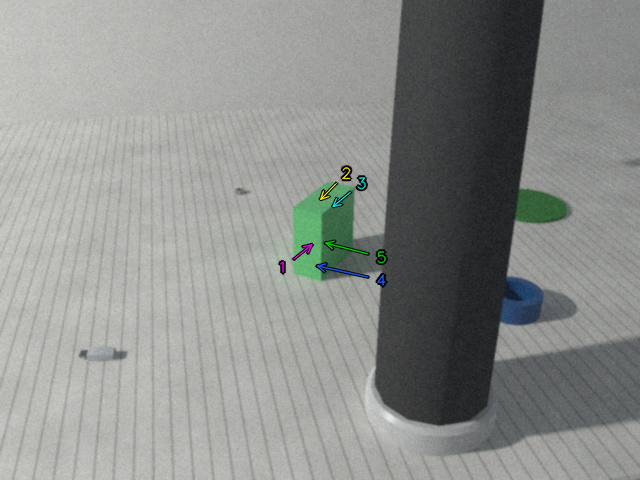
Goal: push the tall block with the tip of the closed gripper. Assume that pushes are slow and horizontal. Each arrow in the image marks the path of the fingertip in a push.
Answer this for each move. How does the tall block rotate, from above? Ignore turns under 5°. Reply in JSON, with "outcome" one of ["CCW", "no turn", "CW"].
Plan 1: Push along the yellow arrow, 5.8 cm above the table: {"outcome": "CCW"}
